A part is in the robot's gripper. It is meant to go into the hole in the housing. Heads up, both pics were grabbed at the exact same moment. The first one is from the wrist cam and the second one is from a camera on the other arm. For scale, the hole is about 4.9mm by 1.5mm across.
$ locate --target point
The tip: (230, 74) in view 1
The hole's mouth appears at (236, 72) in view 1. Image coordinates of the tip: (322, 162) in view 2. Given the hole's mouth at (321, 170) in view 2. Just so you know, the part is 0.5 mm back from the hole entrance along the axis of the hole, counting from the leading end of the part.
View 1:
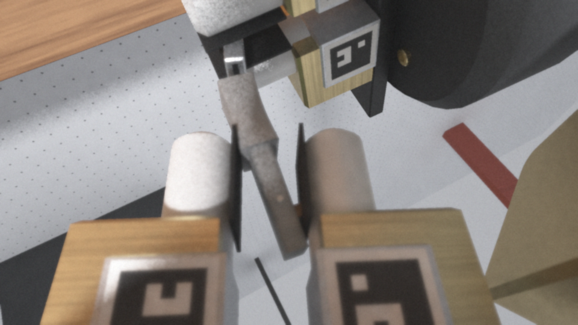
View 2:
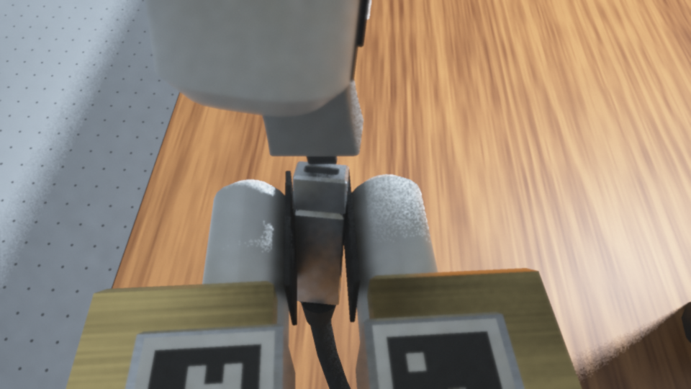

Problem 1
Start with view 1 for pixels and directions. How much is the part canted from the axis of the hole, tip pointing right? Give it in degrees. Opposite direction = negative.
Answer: -13.0
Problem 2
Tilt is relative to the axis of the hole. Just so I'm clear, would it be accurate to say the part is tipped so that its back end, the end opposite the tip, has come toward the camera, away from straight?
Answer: No
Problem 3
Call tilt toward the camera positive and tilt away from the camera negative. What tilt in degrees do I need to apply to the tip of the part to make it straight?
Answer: -7.4°
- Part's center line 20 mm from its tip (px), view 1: (258, 150)
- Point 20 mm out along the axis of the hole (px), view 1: (242, 145)
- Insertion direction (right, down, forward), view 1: [-0.13, -0.86, 0.50]
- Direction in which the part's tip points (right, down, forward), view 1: [-0.34, -0.87, 0.35]
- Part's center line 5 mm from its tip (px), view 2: (317, 136)
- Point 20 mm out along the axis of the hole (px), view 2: (324, 29)
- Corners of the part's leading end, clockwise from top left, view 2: (309, 159), (337, 159), (336, 164), (308, 164)
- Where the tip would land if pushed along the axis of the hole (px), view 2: (322, 164)
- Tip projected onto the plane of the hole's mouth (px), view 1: (230, 72)
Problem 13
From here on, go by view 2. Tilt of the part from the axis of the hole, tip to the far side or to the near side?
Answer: Far side
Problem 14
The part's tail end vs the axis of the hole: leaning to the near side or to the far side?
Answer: Near side
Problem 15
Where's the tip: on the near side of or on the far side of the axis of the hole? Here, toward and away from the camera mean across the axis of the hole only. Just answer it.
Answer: Far side
